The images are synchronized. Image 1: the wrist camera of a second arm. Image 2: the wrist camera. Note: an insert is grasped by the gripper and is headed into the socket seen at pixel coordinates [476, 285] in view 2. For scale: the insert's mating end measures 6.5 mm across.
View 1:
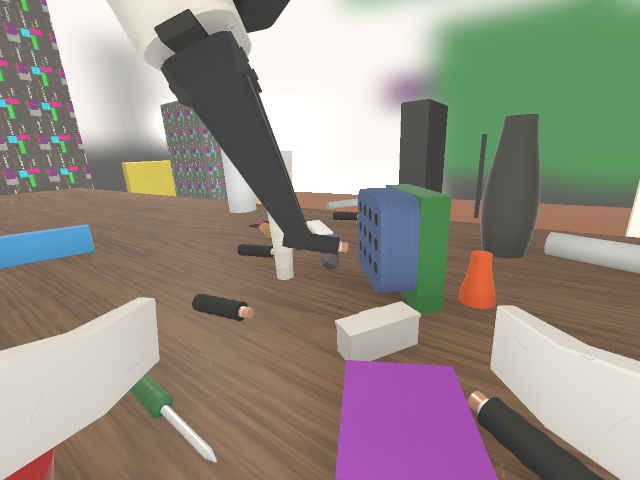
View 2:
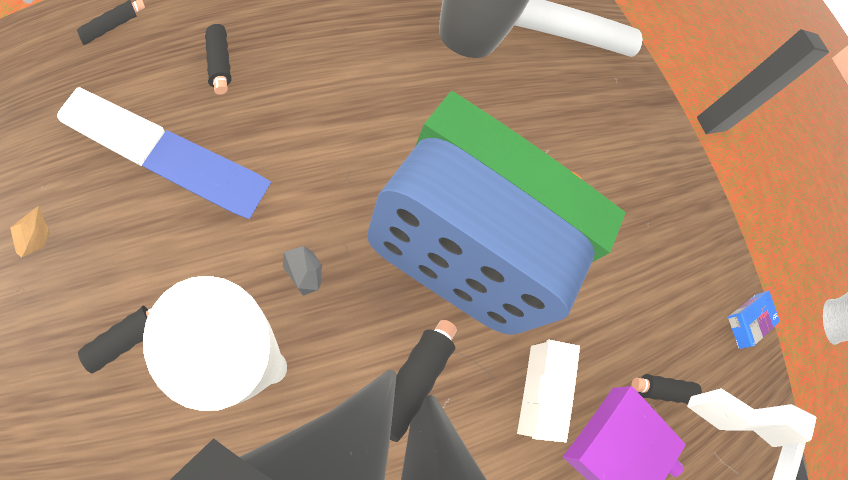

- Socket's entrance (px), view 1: (370, 237)
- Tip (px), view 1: (347, 247)
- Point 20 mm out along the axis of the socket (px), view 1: (339, 239)
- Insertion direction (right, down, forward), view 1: [1.00, -0.06, 0.06]
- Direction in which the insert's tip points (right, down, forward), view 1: [0.98, 0.15, 0.08]
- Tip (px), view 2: (448, 325)
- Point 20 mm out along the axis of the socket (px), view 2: (446, 336)
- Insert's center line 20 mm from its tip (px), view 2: (418, 374)
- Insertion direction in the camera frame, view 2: [0.51, -0.76, 0.39]
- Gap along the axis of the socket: 15.1 mm
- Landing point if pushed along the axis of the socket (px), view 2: (470, 289)
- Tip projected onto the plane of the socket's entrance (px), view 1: (369, 246)
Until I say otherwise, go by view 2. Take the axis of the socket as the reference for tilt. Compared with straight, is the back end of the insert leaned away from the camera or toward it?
Toward the camera
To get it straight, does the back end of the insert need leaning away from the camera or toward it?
Away from the camera
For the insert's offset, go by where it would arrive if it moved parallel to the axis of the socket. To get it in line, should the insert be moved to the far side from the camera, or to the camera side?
To the camera side, 5.9 mm.
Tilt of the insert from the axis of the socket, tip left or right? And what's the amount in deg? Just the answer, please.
0 degrees
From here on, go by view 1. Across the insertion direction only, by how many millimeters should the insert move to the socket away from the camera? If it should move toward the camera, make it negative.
-2.0 mm
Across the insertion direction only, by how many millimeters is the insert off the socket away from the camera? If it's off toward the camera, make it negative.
+2.0 mm
